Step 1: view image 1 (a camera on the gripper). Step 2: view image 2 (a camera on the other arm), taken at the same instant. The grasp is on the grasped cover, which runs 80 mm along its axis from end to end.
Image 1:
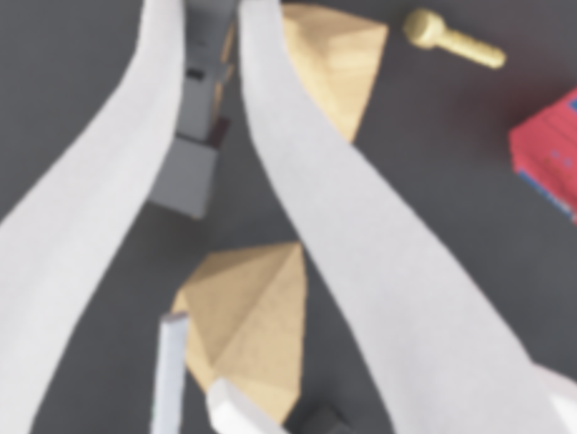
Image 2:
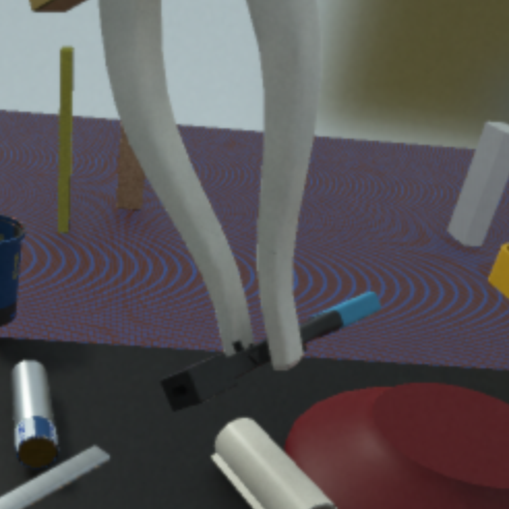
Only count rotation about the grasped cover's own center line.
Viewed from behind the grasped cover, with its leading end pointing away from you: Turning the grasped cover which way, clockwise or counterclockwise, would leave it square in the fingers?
Counterclockwise

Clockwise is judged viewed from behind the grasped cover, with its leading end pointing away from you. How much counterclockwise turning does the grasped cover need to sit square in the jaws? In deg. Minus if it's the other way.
15

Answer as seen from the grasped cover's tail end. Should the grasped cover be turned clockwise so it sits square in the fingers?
No

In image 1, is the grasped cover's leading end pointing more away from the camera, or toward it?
Away

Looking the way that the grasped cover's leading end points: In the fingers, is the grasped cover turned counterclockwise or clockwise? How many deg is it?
Clockwise, 15 deg
